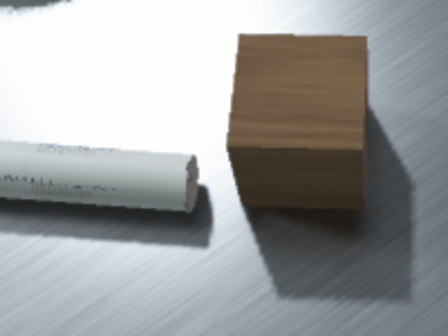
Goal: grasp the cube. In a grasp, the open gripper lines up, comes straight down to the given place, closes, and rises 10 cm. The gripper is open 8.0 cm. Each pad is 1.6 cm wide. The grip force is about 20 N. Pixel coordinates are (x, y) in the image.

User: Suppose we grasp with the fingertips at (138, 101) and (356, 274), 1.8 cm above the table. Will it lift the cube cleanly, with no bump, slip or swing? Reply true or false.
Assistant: false
